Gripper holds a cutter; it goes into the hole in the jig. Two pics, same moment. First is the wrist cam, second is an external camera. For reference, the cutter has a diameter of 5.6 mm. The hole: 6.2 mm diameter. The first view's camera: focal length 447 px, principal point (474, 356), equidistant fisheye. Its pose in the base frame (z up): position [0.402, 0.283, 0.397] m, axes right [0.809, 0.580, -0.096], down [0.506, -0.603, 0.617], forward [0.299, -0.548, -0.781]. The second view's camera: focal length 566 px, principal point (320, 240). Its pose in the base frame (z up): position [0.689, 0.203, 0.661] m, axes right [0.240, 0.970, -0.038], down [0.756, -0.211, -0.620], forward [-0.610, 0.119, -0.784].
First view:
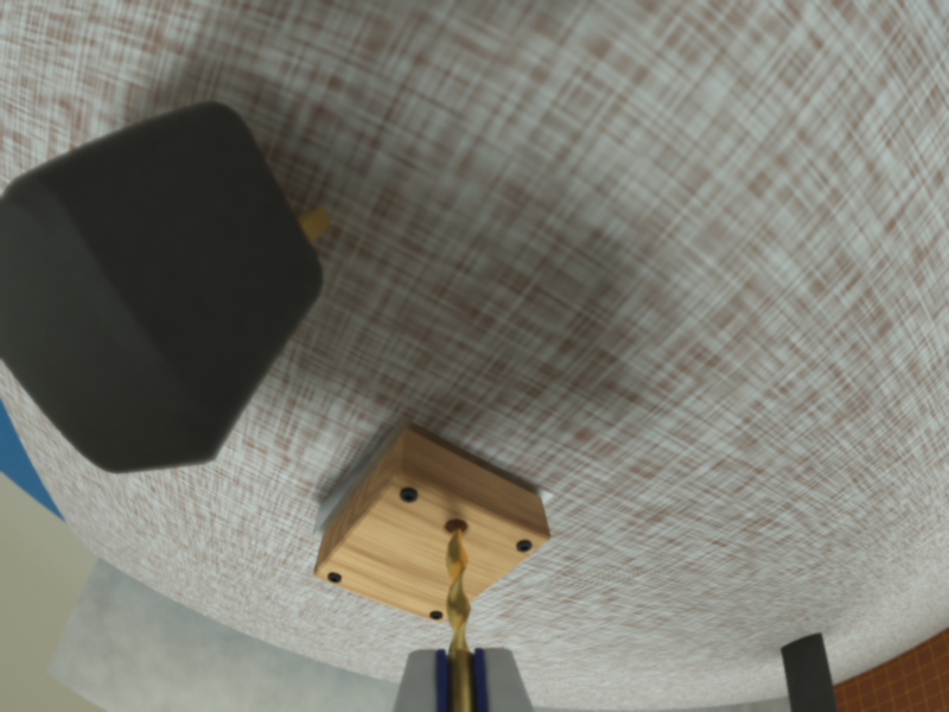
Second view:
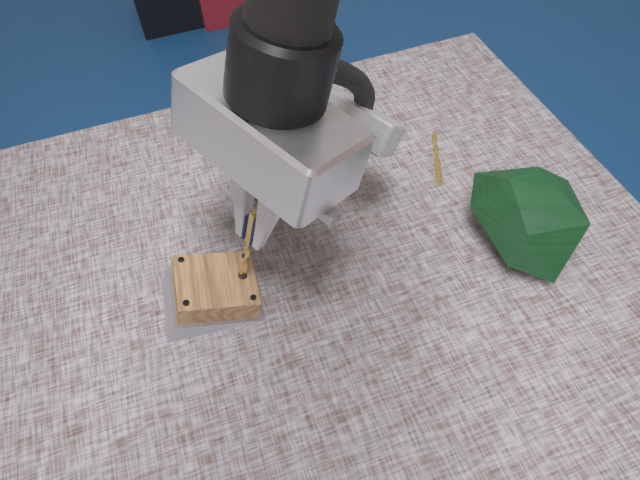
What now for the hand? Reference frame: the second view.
It's lined up and straight, so guide it straight in.

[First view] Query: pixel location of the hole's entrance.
(456, 528)

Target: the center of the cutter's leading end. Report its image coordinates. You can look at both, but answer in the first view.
(456, 535)

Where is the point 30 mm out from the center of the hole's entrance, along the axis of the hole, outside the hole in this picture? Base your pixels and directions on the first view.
(459, 627)

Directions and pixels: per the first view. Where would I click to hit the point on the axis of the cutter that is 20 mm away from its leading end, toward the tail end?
(458, 600)

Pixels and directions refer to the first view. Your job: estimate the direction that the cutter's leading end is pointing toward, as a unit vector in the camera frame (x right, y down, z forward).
[-0.05, -0.45, 0.89]

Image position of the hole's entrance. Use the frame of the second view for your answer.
(242, 275)

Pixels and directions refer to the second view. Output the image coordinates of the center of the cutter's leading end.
(243, 272)

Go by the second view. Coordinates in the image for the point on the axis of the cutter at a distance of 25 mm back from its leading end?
(247, 249)

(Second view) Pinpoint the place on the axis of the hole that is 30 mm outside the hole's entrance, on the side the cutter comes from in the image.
(247, 247)

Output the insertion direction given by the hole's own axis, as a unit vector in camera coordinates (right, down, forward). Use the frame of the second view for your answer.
[-0.21, 0.65, 0.73]

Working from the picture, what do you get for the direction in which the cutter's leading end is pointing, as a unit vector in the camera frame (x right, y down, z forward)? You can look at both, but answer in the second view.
[-0.20, 0.65, 0.73]

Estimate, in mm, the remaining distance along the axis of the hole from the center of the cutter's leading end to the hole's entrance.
2.7 mm

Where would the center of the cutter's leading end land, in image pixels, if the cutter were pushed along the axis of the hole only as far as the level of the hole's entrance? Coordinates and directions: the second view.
(242, 275)

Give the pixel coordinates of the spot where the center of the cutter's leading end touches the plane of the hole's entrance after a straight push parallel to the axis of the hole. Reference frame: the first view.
(456, 527)

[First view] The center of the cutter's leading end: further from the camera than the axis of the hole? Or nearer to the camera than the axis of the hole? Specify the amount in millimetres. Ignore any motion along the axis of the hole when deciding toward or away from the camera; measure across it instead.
0.2 mm nearer
